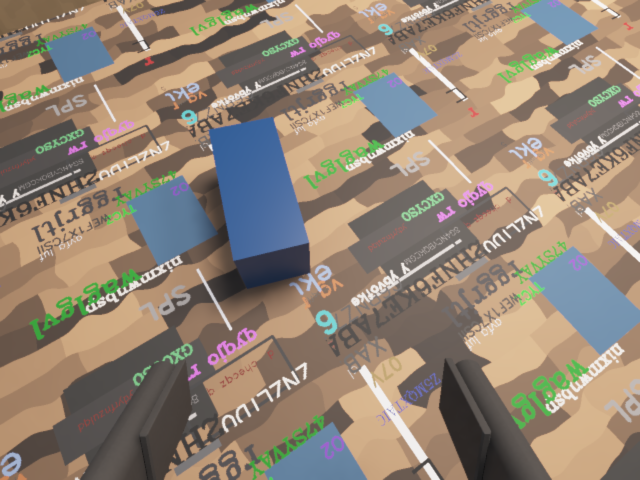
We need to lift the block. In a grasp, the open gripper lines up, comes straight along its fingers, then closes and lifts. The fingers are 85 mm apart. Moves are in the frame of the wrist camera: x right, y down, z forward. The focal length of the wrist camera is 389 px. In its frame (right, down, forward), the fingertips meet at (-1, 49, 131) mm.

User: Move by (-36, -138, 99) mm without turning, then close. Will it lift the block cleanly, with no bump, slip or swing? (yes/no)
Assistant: no

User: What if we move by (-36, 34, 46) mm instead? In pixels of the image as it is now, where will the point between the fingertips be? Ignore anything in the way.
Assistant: (237, 419)

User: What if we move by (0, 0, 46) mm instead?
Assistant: (316, 346)

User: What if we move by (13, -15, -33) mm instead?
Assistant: (367, 372)

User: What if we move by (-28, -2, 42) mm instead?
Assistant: (253, 344)
